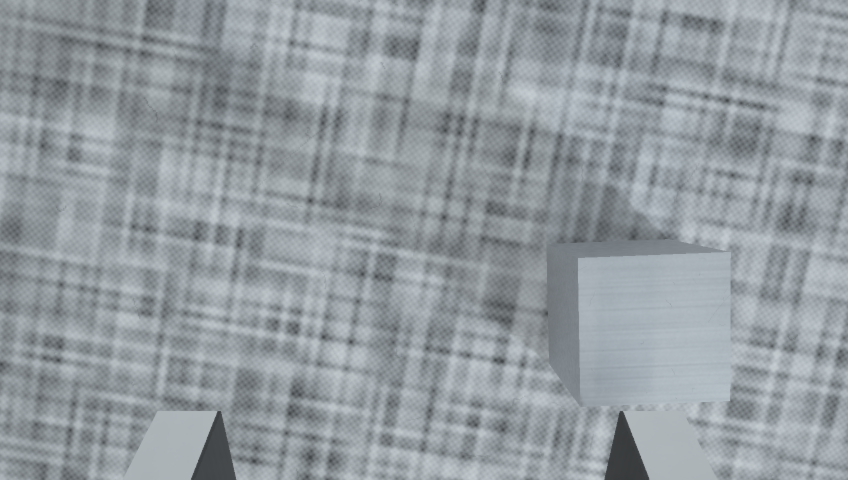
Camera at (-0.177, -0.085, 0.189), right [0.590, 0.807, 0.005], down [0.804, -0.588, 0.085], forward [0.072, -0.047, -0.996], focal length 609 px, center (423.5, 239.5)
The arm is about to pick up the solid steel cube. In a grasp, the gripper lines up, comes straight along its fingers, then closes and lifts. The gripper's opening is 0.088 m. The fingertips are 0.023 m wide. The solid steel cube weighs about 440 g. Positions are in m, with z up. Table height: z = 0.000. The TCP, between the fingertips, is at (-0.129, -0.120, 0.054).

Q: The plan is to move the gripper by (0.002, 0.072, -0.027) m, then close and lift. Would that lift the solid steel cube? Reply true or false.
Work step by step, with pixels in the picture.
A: Open fingertips: (475, 257) and (802, 257)
Their height above the table: 0.027 m
Way in: clear.
The fingers overlap it by 0.018 m from their tips.
Width at the pads: 0.038 m
Once gripped, the pads press on it head-on.
Weight: about 440 g
Center of mass: (629, 314)
The pads can hold that.
Answer: true
